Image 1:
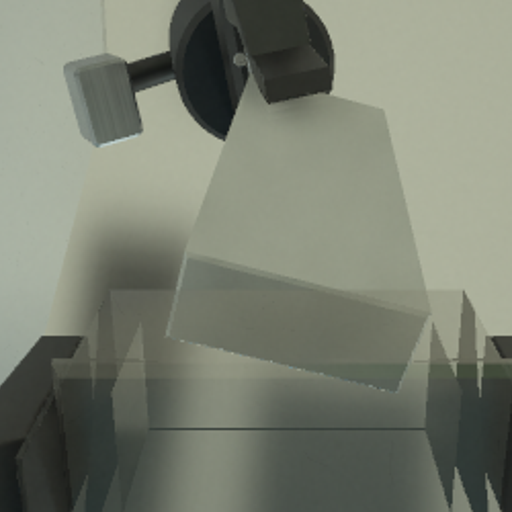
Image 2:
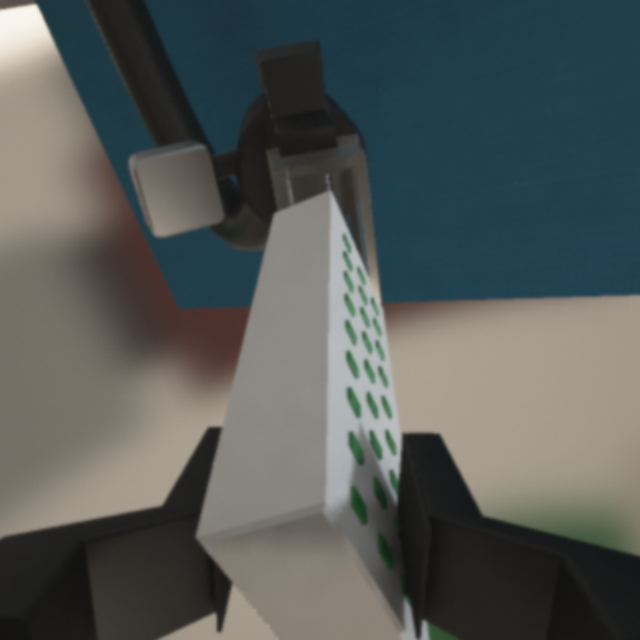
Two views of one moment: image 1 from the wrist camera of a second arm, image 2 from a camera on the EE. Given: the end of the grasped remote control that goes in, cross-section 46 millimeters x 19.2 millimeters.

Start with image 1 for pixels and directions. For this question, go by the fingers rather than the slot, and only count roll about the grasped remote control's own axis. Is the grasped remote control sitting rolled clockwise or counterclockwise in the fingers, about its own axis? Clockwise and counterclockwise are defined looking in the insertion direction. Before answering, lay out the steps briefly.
Across its leading end, its midline runs from [178, 298] to [410, 356]
Square in the fingers, that would run from [178, 340] to [417, 314]
So it's rolled about 24° counterclockwise
So: counterclockwise

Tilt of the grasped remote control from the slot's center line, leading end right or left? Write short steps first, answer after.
Leading end at [295, 327]
50 mm back along its center line: [303, 210]
If it were straight, that would be at [293, 233]
The difference has a component of 10.4 px right
At about 4.03 px/mm, that's 10.4 / 4.03 = 2.6 mm
Its tail end leans asin(2.6 / 50) = 3° that way, so its leading end points left
So: left

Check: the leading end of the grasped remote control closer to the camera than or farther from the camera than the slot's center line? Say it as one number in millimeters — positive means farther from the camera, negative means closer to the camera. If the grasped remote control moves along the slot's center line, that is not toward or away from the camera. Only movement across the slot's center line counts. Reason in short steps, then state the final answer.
Image 1: leading end at [295, 327], slot at [286, 370]
Image 2: leading end at [331, 262], slot at [331, 244]
Let g be the gap along the axis, d the offset away from image 1's camera, and s the offset to the right in image 1
s ≈ 1.7 mm
In image 1 it looks 7.8 mm out along the axis: 0.52 g - 0.86 d + 0.01 s = 7.8
In image 2 it looks -2.0 mm across the axis (right is positive): 0.99 d - 0.17 s = -2.0
Solving: g = 12.1 mm, d = -1.7 mm
So: -1.7

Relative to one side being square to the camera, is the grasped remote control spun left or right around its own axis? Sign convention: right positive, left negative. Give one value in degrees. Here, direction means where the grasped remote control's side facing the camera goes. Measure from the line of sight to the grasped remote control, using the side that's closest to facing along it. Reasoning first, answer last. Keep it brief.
Across its leading end, its midline runs from [178, 298] to [410, 356]
Square to the camera, that would run from [175, 319] to [416, 336]
So it's rolled about 12° right
So: 12

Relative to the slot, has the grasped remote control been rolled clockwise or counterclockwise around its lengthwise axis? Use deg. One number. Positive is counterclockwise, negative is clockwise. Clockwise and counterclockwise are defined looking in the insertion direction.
15

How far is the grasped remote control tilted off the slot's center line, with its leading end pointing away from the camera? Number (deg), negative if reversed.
7

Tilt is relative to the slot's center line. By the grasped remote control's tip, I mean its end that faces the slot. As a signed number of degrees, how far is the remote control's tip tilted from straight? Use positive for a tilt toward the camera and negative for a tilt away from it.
-7°

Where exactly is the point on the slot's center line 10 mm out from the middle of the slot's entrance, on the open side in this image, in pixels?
[286, 341]

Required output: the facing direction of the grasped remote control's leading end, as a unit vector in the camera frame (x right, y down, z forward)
[-0.05, 0.43, -0.90]

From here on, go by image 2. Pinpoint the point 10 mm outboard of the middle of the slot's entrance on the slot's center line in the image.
[334, 255]

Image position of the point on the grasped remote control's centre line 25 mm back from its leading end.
[330, 300]

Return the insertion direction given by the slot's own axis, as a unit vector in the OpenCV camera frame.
[-0.08, -0.47, 0.88]

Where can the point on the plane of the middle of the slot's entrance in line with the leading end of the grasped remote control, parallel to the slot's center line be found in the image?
[327, 249]

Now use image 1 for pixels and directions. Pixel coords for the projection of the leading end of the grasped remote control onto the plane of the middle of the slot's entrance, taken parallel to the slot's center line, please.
[296, 361]

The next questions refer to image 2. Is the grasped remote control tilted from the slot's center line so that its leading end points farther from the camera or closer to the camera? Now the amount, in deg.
2° closer

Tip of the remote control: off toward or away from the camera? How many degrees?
Toward, 2°
